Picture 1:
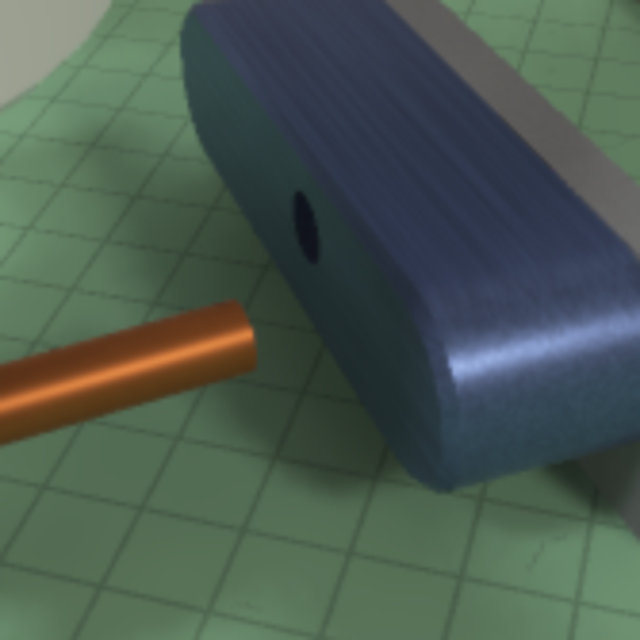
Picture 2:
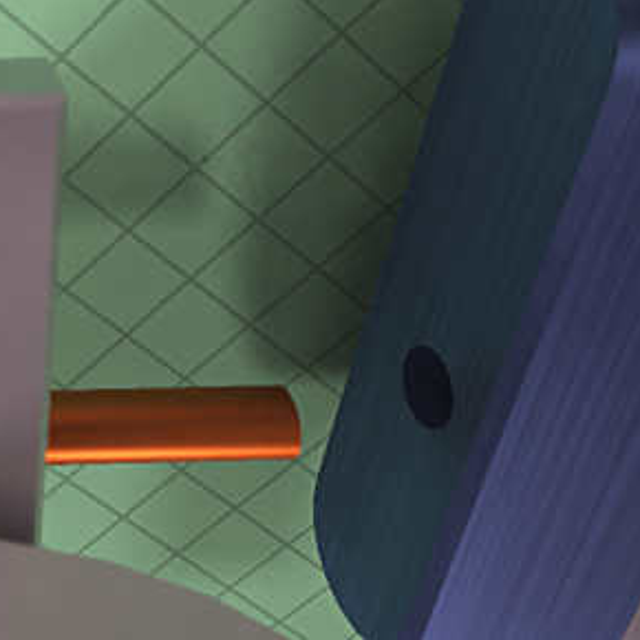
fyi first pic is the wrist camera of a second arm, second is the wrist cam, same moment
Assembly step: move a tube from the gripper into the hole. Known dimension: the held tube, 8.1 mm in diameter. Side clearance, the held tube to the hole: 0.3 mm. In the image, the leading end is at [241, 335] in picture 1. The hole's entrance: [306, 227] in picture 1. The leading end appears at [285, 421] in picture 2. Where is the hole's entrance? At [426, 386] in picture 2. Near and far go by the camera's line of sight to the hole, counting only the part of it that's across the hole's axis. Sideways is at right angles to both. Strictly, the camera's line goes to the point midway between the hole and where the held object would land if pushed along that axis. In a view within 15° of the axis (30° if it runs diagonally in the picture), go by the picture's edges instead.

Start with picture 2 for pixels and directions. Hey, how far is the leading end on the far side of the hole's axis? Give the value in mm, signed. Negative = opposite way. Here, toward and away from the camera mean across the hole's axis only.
10.2
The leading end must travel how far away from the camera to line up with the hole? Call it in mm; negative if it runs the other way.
-10.2
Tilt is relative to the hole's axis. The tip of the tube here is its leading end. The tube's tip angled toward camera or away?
toward
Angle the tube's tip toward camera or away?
away
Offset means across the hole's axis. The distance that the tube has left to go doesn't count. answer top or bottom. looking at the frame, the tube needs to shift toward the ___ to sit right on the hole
top
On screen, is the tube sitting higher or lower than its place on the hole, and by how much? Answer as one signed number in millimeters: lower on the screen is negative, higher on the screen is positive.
-4.2 mm
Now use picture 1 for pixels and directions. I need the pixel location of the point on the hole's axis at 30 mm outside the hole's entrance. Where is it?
[45, 285]
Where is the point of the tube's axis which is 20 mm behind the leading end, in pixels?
[63, 387]
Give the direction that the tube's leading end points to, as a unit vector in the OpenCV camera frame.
[0.93, -0.23, 0.30]
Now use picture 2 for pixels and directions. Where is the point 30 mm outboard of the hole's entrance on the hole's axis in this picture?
[152, 377]
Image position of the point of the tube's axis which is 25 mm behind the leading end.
[70, 426]
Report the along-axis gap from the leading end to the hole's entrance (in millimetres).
11.2 mm
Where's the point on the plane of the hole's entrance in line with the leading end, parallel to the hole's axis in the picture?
[379, 424]
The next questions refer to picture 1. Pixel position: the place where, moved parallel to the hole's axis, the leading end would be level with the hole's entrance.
[339, 312]
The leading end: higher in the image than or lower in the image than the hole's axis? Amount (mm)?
Lower, 9.9 mm
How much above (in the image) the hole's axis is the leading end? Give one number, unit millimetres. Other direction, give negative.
-9.9
